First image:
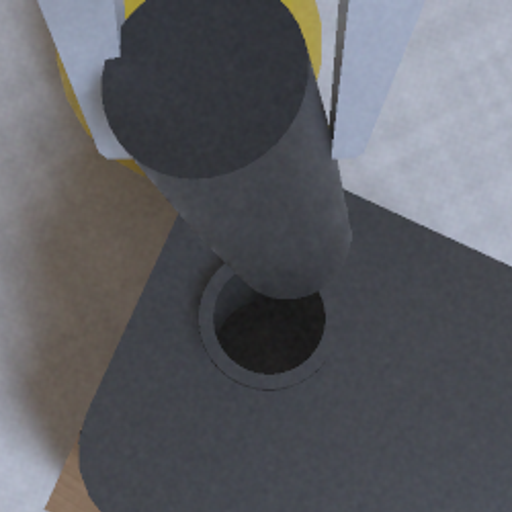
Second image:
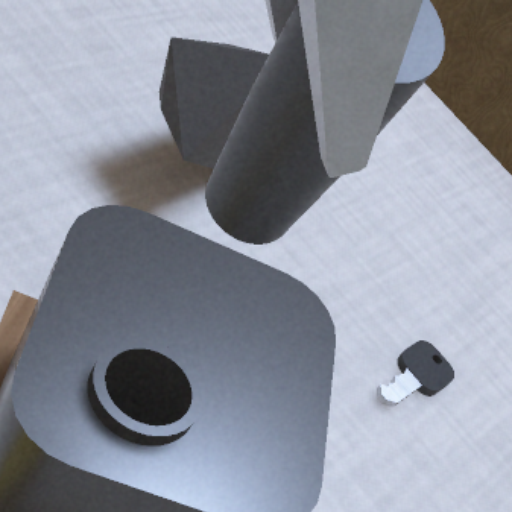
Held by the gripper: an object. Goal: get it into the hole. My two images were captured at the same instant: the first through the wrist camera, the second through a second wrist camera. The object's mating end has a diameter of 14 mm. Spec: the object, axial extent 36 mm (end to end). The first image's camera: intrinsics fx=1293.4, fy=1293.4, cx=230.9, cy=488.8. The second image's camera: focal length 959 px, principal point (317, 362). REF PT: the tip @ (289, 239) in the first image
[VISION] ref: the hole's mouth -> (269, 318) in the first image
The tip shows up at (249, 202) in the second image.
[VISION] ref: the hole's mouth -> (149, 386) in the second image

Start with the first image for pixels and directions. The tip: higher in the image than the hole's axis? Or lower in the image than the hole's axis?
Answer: Higher

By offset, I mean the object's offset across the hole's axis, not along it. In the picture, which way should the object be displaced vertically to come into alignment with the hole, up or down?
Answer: Down

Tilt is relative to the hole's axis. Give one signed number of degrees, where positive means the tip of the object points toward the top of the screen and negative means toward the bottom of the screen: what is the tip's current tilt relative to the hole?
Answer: -8

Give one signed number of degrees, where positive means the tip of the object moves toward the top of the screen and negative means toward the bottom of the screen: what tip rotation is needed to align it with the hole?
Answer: 8

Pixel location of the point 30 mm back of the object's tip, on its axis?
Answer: (222, 112)

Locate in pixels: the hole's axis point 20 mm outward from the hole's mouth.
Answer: (274, 295)

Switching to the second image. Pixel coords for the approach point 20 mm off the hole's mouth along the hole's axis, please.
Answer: (196, 313)

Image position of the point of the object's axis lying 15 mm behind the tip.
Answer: (294, 138)

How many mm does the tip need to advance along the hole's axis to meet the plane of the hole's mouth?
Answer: 43.2 mm

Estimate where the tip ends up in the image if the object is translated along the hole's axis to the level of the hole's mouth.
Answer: (136, 382)

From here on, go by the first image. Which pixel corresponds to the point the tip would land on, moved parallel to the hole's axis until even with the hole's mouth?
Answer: (274, 302)
